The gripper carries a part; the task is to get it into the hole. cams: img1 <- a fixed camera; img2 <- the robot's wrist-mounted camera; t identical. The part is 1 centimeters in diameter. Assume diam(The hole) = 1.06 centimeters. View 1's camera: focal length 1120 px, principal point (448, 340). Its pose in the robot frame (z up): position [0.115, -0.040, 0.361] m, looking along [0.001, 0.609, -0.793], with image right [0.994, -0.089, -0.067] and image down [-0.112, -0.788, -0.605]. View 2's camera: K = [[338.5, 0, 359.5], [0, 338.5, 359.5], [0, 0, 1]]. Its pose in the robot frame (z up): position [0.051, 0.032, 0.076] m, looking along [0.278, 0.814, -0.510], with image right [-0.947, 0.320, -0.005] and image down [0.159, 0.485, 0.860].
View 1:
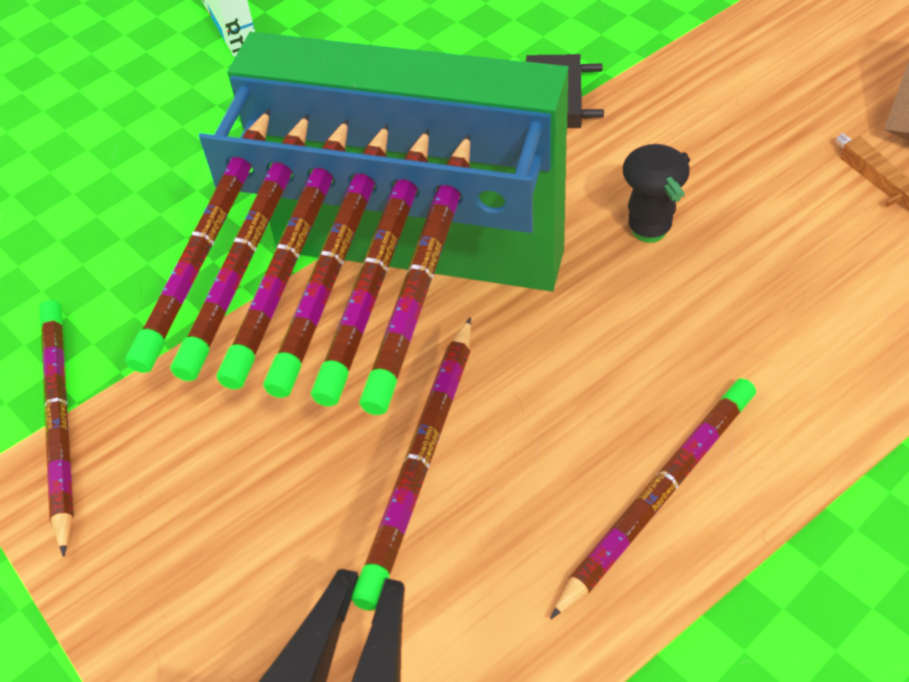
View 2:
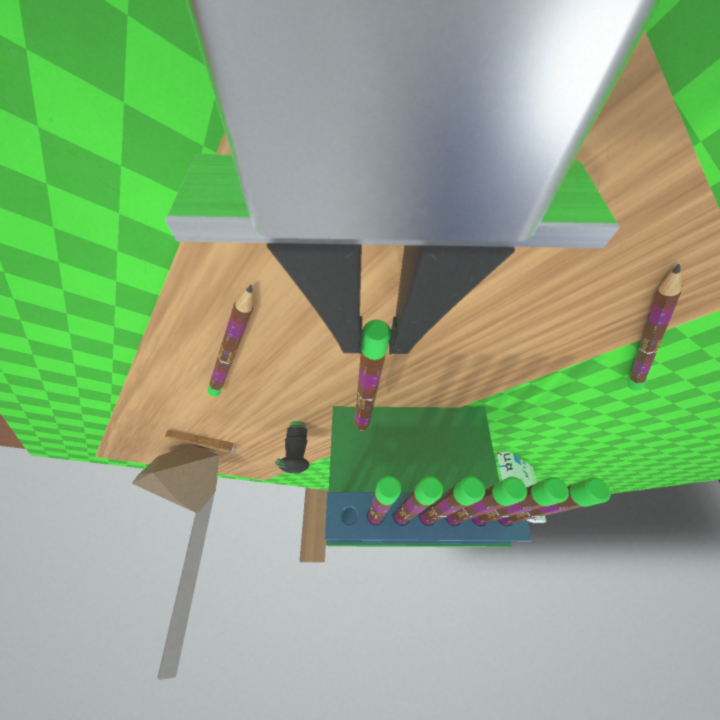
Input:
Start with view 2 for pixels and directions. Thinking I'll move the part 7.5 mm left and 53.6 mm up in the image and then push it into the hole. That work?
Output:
No. That move goes the wrong way. Swing the part's back end 5 degrees up in the image, pivoting on its leading end. Move the part 7.5 mm left and 53.6 mm down in the image. Then push it straight in.
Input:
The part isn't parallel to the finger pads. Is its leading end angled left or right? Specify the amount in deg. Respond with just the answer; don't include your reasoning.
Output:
1 degree left
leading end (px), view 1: (470, 318)
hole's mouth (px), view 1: (491, 201)
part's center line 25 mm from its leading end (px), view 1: (453, 362)
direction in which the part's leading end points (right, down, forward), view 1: [0.28, -0.72, 0.63]
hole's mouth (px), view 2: (349, 515)
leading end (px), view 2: (361, 430)
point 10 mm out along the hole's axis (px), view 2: (349, 513)
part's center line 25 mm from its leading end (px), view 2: (362, 420)
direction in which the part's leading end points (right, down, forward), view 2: [-0.04, 0.44, 0.90]
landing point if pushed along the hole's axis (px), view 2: (360, 437)
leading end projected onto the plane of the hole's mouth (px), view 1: (479, 288)
